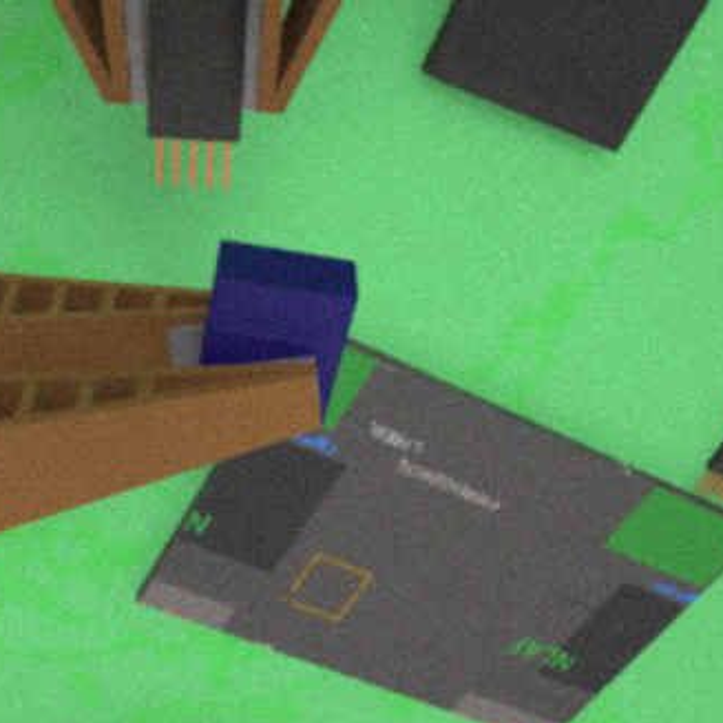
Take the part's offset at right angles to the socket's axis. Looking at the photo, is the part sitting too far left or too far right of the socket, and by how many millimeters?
Too far left, 17 mm
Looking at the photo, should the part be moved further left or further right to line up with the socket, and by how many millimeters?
Further right, 17 mm
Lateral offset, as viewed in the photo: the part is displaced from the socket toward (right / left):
Left
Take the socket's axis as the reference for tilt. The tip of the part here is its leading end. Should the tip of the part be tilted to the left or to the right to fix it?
The tip should be tilted to the left.
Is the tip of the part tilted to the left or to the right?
The tip is tilted to the right.
